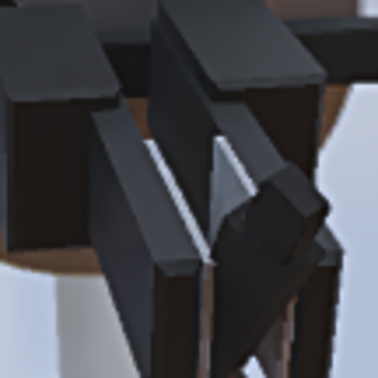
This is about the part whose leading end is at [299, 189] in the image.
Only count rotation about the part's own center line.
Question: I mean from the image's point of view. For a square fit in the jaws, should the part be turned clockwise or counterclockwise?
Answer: clockwise
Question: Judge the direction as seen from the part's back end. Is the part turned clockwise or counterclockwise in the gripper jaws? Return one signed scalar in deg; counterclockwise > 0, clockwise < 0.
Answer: -31
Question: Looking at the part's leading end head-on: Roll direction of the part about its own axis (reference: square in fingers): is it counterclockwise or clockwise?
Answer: counterclockwise
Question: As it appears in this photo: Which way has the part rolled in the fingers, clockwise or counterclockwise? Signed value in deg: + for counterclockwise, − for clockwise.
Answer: 31
